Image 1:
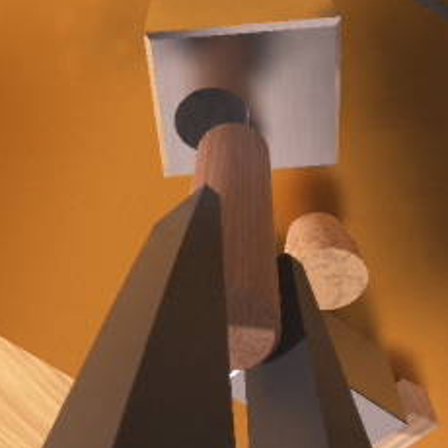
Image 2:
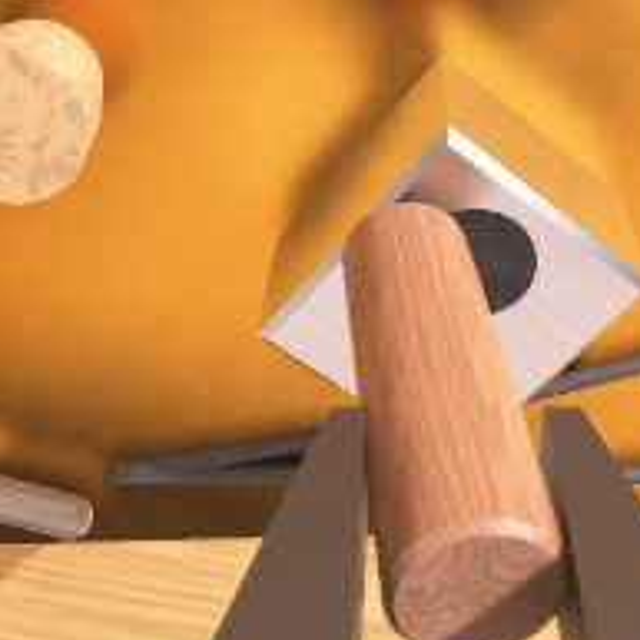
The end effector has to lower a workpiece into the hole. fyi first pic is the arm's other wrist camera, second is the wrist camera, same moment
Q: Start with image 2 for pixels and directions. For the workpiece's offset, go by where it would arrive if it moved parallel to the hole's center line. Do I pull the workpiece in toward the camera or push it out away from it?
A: Push it out away from the camera, 3.5 mm.
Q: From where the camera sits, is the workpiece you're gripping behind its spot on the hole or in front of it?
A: In front
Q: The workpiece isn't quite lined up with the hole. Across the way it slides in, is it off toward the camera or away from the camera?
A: toward
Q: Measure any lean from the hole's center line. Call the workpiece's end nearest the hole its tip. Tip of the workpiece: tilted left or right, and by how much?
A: Left by 7°
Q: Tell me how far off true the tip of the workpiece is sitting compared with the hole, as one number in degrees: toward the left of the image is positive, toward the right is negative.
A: 7°
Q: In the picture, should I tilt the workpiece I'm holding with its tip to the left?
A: No
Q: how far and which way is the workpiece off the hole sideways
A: 11.9 mm left
